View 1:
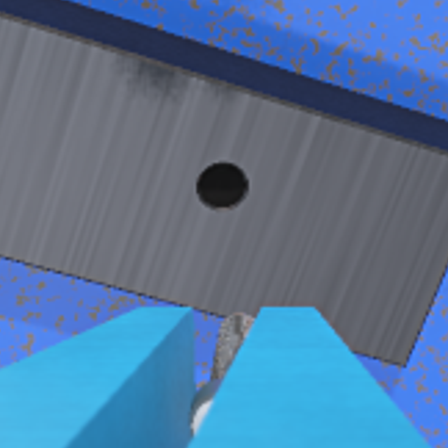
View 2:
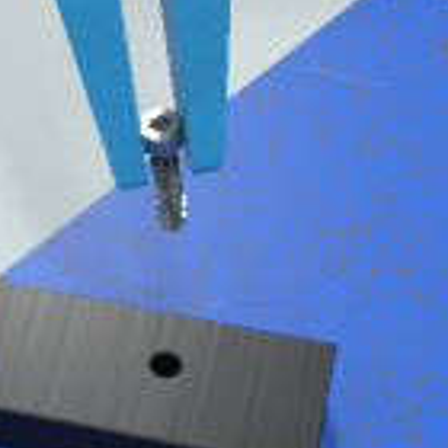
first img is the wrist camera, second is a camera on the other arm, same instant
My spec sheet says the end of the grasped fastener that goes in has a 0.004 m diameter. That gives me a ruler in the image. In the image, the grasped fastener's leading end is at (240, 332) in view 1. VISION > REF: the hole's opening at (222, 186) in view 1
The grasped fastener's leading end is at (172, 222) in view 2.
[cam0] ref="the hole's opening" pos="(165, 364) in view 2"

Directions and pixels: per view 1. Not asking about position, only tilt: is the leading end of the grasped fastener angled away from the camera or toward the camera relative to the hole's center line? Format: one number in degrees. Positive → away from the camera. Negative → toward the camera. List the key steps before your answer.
If it were straight, the grasped fastener would be seen about 27° from end-on
It's seen about 24° from end-on
Its back end leans 27 - 24 = 3° toward the camera, so its leading end points away from the camera
Final answer: 3
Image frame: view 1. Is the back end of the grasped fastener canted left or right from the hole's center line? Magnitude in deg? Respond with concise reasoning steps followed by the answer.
Leading end at (240, 332)
10 mm back along its center line: (232, 378)
If it were straight, that would be at (251, 382)
The difference has a component of 17.0 px left
At about 11.47 px/mm, that's 17.0 / 11.47 = 1.5 mm
Its back end leans asin(1.5 / 10) = 9° that way, so its leading end points right
Final answer: Left, 9°
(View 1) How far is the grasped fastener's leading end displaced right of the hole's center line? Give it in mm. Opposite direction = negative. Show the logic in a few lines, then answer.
Leading end at (240, 332), hole at (222, 186)
Gap along the axis ≈ 36.5 mm
Pushed straight in, it lands at (208, 188)
Its miss has a component of 14.2 px left
Scale that way ≈ 8.99 px/mm
Offset = 14.2 / 8.99 = 1.6 mm
Final answer: -1.6
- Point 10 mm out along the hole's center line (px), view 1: (230, 221)
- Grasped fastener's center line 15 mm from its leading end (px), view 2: (162, 147)
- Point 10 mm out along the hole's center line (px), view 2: (169, 329)
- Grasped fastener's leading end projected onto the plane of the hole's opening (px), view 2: (156, 365)
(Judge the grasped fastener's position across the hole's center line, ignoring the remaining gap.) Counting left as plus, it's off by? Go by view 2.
1.5 mm
